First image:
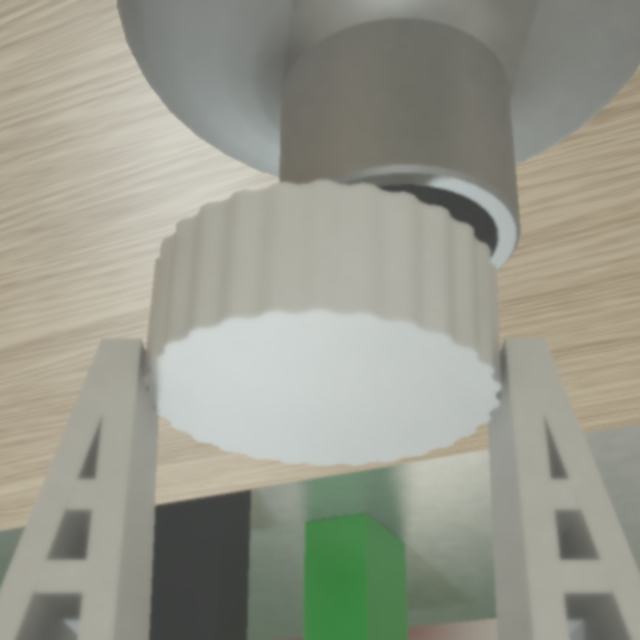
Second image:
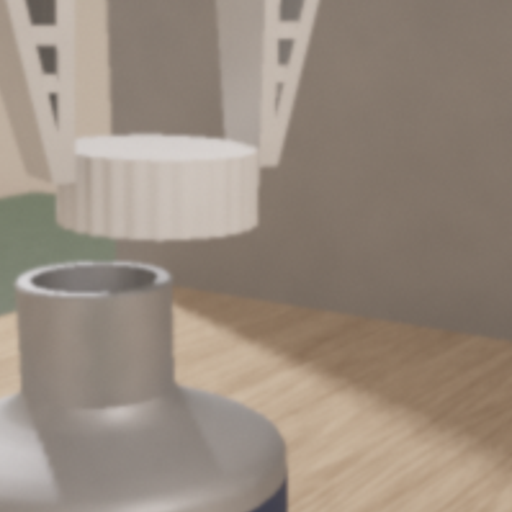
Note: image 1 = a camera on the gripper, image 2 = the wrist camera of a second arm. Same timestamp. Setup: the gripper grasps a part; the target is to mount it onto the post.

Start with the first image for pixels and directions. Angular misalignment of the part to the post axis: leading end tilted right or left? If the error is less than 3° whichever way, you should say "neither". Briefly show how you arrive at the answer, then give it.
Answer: Leading end at (325, 285)
10 mm back along its center line: (322, 379)
If it were straight, that would be at (325, 379)
The difference has a component of 3.1 px left
At about 10.82 px/mm, that's 3.1 / 10.82 = 0.3 mm
Its rear end leans asin(0.3 / 10) = 2° that way, so its leading end points right
Answer: neither

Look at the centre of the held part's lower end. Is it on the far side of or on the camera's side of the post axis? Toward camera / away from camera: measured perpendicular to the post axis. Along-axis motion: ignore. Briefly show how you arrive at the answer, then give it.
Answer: The first image: leading end at (325, 285), post at (398, 245)
The second image: leading end at (158, 220), post at (94, 278)
Let g be the gap along the axis, d the offset away from the first image's camera, and s the offset to the right in the first image
s ≈ -7.5 mm
In the first image it looks 3.5 mm out along the axis: 0.84 g + 0.55 d + 0.02 s = 3.5
In the second image it looks 9.0 mm out along the axis: 0.97 g + 0.21 d - 0.1 s = 9.0
Solving: g = 10.6 mm, d = -9.5 mm
Answer: Camera's side

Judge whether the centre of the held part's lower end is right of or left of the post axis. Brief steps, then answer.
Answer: Leading end at (325, 285), post at (398, 245)
Gap along the axis ≈ 10.4 mm
Pushed straight on, it lands at (325, 195)
Its miss has a component of 72.4 px left
Scale that way ≈ 9.67 px/mm
Offset = 72.4 / 9.67 = 7.5 mm
Answer: Left

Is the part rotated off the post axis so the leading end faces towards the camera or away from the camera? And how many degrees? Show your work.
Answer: If it were straight, the part would be seen about 59° from end-on
It's seen about 58° from end-on
Its rear end leans 59 - 58 = 1° towards the camera, so its leading end points away from the camera
Answer: Away, 1°
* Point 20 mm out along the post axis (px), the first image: (404, 414)
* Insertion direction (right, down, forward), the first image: [0.00, -0.93, 0.37]
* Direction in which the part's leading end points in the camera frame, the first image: [0.03, -0.93, 0.37]
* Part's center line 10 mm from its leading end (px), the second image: (158, 160)
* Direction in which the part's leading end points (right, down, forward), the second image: [-0.04, 0.97, 0.23]
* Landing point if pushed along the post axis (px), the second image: (160, 282)

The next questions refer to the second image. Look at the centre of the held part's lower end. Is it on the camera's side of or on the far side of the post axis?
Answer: Camera's side

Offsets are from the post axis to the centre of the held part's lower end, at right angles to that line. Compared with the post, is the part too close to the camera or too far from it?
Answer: Too close
